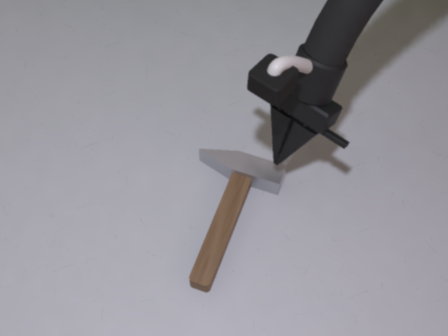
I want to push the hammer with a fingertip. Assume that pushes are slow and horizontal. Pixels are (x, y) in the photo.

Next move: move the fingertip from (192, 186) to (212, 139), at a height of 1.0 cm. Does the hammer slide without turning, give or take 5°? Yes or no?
No
